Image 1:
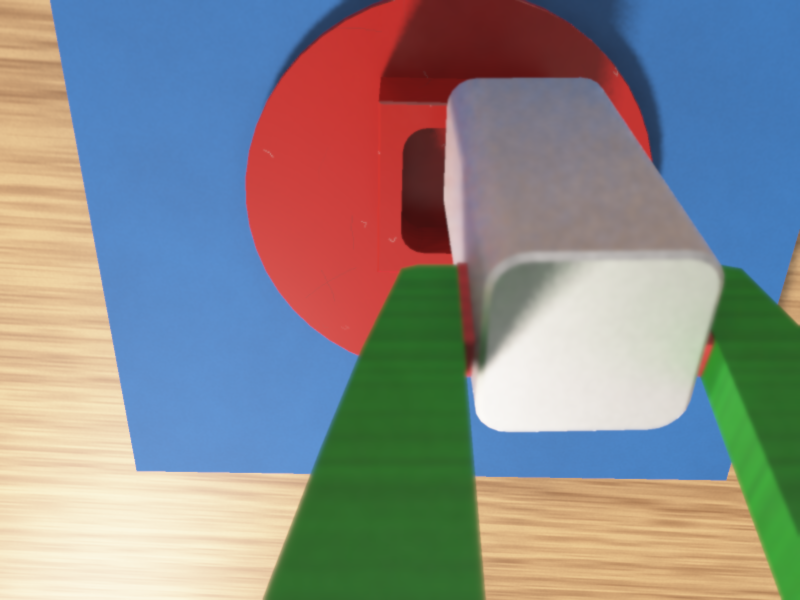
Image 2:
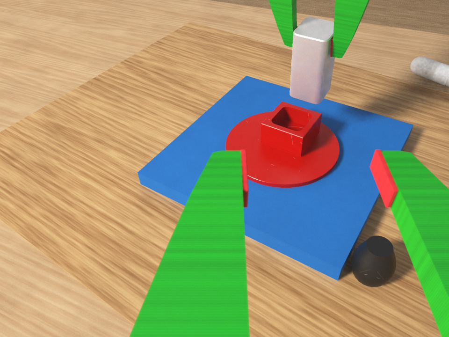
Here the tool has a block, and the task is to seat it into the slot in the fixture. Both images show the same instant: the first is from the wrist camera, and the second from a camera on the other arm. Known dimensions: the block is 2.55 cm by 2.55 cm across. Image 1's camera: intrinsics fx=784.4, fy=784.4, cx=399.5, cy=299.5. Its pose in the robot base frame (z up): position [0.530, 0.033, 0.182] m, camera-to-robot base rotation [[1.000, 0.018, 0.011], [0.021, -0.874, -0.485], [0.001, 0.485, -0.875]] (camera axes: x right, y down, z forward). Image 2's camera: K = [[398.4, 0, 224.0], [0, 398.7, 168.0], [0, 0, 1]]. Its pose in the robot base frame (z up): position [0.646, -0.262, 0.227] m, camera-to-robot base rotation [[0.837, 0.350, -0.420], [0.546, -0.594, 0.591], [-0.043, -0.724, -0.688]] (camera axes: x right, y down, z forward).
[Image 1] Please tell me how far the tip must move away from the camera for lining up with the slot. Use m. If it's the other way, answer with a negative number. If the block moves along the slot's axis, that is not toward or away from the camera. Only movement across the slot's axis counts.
0.012
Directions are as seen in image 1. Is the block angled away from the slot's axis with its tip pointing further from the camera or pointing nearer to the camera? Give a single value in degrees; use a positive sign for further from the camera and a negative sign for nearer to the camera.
-6
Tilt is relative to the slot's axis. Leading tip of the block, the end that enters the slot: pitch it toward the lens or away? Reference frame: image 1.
Away
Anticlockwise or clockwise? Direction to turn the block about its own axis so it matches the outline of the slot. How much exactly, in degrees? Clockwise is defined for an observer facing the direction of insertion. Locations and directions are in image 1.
1 deg clockwise
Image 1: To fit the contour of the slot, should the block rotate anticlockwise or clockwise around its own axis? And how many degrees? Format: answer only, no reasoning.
1 deg clockwise
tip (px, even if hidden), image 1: (521, 151)
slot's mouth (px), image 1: (468, 194)
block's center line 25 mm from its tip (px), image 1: (548, 225)
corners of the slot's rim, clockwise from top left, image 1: (403, 127), (541, 130), (527, 255), (400, 252)
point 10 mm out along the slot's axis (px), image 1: (472, 213)
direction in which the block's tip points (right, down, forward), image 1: [-0.03, -0.57, 0.82]
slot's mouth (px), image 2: (291, 118)
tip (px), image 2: (309, 91)
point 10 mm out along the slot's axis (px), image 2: (292, 107)
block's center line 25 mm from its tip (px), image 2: (312, 64)
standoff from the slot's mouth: 0.018 m
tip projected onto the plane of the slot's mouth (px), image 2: (307, 111)
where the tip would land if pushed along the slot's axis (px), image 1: (507, 120)
